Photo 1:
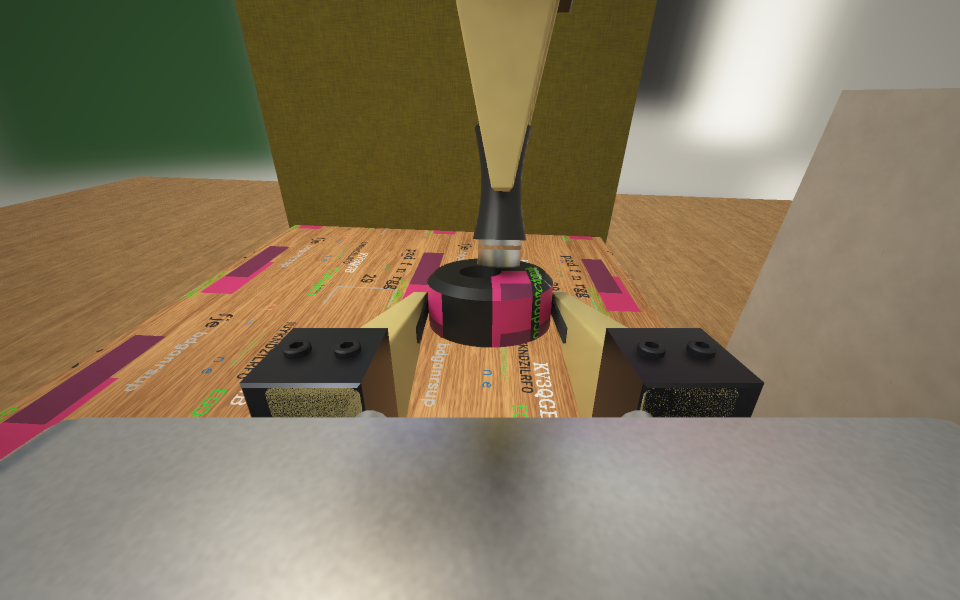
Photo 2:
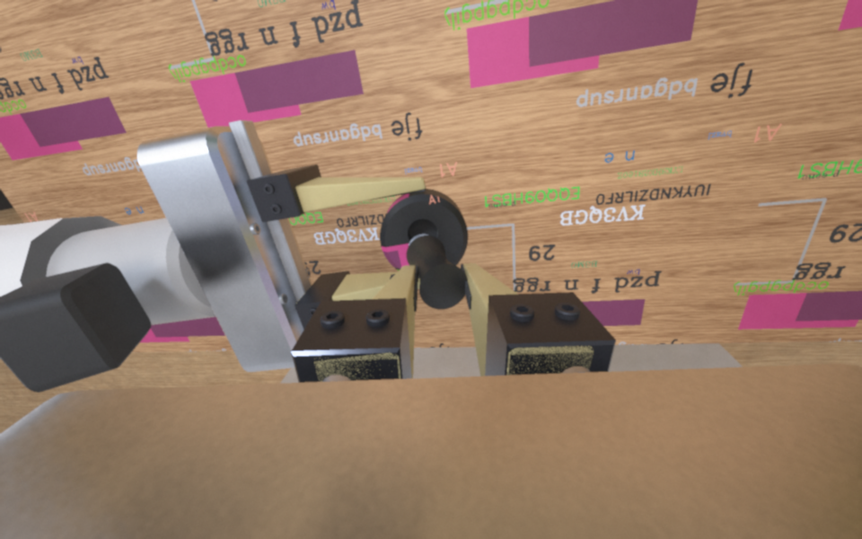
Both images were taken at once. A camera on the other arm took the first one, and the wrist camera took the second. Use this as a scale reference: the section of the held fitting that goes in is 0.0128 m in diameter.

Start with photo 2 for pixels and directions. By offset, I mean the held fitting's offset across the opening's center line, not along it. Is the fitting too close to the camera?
No.
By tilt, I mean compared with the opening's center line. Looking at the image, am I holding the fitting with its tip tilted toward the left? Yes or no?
Yes
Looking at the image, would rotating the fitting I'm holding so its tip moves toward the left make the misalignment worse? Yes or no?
Yes
